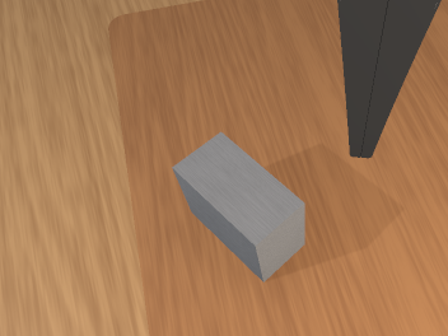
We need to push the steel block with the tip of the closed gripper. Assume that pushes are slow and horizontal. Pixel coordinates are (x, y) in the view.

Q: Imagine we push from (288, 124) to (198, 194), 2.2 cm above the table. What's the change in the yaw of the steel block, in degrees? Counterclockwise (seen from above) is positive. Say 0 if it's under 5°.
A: 38
